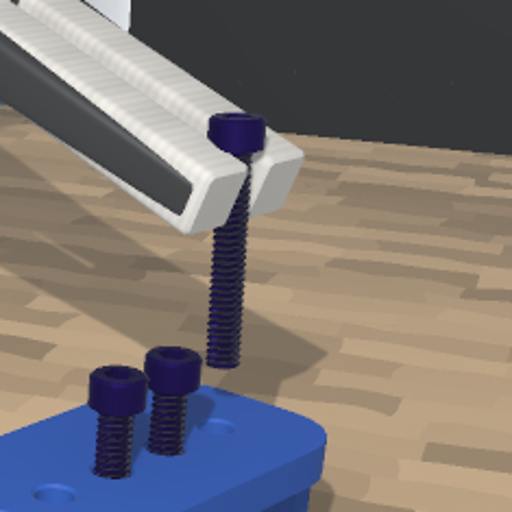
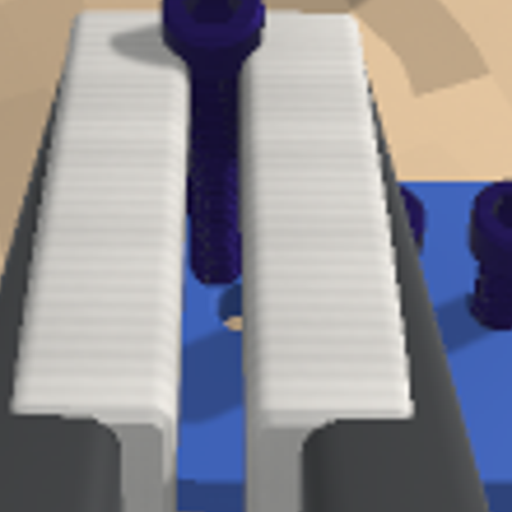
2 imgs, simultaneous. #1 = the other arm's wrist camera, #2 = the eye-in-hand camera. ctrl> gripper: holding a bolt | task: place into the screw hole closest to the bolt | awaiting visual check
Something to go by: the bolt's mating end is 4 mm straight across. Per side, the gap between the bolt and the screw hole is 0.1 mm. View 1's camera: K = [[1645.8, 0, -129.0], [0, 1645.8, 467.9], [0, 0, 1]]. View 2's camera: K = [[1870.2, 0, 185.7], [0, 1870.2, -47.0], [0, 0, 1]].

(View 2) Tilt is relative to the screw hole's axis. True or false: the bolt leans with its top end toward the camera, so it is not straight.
True
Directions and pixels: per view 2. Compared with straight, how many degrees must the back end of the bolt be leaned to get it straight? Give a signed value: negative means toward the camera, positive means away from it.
+3.4°
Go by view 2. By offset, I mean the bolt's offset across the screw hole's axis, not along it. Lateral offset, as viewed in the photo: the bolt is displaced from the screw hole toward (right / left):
Left
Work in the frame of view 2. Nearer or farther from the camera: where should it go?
farther
